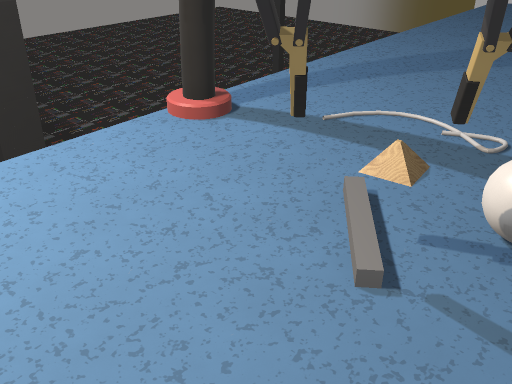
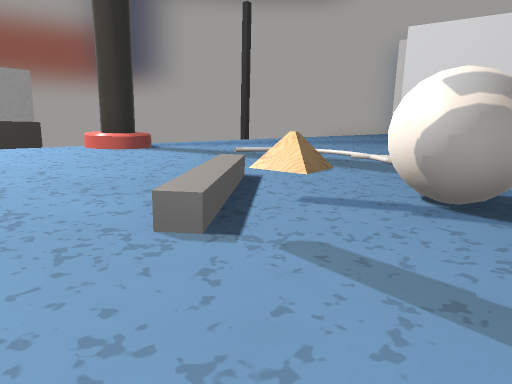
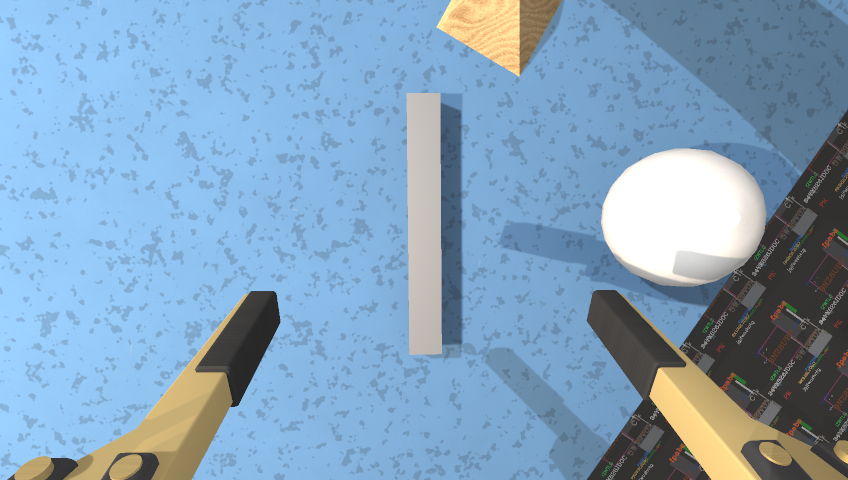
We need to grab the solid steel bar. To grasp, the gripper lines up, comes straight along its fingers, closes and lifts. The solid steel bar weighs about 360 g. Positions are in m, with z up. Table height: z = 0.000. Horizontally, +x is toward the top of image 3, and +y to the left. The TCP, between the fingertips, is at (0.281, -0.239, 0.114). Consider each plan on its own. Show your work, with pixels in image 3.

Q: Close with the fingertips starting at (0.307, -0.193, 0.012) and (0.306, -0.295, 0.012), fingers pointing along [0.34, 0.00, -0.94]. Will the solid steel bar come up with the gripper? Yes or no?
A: Open fingertips: (342, 224) and (516, 225)
Their height above the table: 0.012 m
Way in: clear.
The fingers overlap it by 0.006 m from their tips.
Width at the pads: 0.018 m
Once gripped, the pads press on it head-on.
Weight: about 360 g
Center of mass: (423, 225)
The pads can hold that.
Answer: Yes

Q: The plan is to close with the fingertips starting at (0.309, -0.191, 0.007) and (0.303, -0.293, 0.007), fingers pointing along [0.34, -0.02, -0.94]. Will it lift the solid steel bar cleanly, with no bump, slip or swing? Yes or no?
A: Open fingertips: (342, 220) and (511, 230)
Their height above the table: 0.007 m
Way in: clear.
The fingers overlap it by 0.012 m from their tips.
Width at the pads: 0.019 m
Once gripped, the pads press on it head-on.
Weight: about 360 g
Center of mass: (423, 225)
The pads can hold that.
Answer: Yes

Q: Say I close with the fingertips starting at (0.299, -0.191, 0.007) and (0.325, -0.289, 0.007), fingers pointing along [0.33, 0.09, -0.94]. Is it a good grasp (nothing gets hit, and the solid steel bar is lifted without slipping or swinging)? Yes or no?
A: Open fingertips: (341, 237) and (506, 193)
Their height above the table: 0.007 m
Way in: clear.
The fingers overlap it by 0.011 m from their tips.
Width at the pads: 0.022 m
Once gripped, the pads press on it about 5° from head-on.
Weight: about 360 g
Center of mass: (423, 225)
The pads can hold that.
Answer: Yes

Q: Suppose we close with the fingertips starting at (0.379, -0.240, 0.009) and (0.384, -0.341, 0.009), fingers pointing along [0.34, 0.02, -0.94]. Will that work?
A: Open fingertips: (423, 101) and (594, 93)
Their height above the table: 0.009 m
Way in: a finger hits the solid steel bar at (412, 113).
Answer: No

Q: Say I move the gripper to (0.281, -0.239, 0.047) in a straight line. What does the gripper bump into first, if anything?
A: Path of the gripper's tip: (436, 306) to (426, 276)
Height above the table: 0.114 m to 0.047 m
Nothing is in the way.
Answer: Nothing

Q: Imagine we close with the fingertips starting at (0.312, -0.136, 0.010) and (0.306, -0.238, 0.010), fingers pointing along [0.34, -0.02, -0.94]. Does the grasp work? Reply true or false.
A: Open fingertips: (244, 215) and (420, 225)
Their height above the table: 0.010 m
Way in: a finger hits the solid steel bar at (432, 241).
Answer: false

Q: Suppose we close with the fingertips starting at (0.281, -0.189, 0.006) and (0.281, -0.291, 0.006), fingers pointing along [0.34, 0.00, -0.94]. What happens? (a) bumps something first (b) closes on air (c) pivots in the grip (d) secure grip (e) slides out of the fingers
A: Open fingertips: (337, 266) and (507, 266)
Their height above the table: 0.006 m
Way in: clear.
The fingers overlap it by 0.012 m from their tips.
Width at the pads: 0.018 m
Once gripped, the pads press on it head-on.
Weight: about 360 g
Center of mass: (423, 225)
The pads can hold that.
Answer: d

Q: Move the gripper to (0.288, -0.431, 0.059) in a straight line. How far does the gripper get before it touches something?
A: Path of the gripper's tip: (436, 306) to (817, 263)
Height above the table: 0.114 m to 0.059 m
After 0.181 m, a finger hits the ball at (692, 256).
Answer: About 0.181 m
